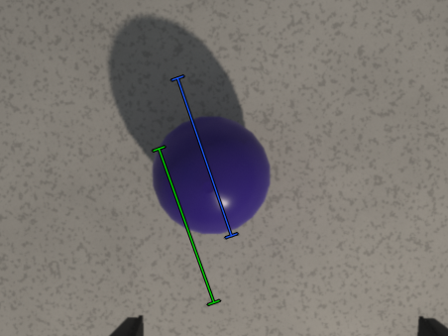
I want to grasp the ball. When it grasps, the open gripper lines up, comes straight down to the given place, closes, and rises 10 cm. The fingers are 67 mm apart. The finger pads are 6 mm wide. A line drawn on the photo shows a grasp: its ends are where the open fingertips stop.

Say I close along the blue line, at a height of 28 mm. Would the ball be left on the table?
No
